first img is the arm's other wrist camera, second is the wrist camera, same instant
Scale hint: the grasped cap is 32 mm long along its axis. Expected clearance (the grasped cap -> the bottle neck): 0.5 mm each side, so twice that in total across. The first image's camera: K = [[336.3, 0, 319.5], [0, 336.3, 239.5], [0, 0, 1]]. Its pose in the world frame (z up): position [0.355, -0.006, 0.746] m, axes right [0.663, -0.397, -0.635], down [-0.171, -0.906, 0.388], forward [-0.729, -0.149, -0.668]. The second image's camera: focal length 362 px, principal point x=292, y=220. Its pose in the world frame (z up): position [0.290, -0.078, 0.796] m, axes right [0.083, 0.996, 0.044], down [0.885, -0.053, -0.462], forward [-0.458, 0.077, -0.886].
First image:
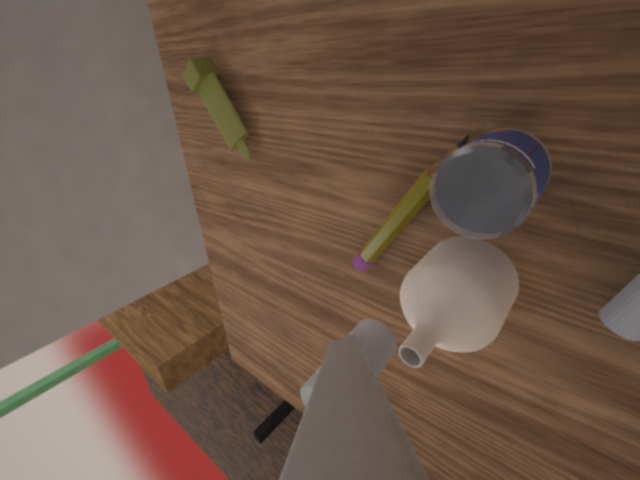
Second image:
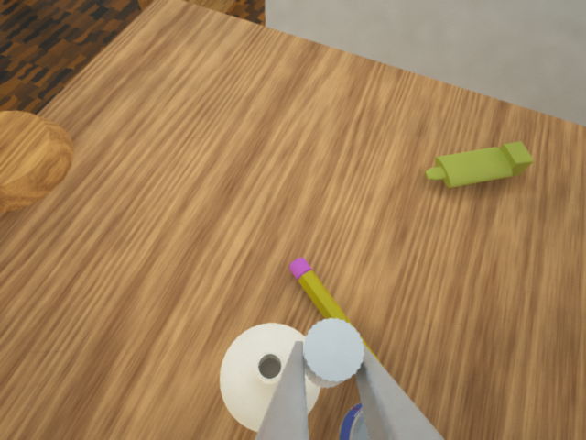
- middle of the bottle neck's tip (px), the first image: x=410, y=356
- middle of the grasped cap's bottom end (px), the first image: x=377, y=336
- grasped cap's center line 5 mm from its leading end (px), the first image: x=369, y=346
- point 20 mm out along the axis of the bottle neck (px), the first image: x=383, y=392
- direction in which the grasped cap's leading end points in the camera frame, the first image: [0.61, -0.44, 0.66]
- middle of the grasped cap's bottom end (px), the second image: x=325, y=362
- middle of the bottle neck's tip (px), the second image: x=269, y=366
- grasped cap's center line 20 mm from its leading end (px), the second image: x=330, y=354
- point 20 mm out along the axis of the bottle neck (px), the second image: x=269, y=359
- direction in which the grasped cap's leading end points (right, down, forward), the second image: [0.01, 0.46, 0.89]
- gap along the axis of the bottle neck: 14 mm
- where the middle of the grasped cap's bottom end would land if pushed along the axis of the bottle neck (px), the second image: x=320, y=366
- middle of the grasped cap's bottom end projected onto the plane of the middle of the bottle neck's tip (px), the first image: x=396, y=315
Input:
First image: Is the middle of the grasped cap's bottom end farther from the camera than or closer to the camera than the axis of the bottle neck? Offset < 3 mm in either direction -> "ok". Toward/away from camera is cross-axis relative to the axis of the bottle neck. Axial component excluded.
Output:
closer
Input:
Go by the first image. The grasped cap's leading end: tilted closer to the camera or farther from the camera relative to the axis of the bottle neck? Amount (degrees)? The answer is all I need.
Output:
2.1° closer
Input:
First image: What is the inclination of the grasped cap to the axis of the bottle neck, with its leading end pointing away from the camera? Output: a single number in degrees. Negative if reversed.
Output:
-2.1
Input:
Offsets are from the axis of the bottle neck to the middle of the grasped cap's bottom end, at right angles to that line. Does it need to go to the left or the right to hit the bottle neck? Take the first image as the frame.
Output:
right
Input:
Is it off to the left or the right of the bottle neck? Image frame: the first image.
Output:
left
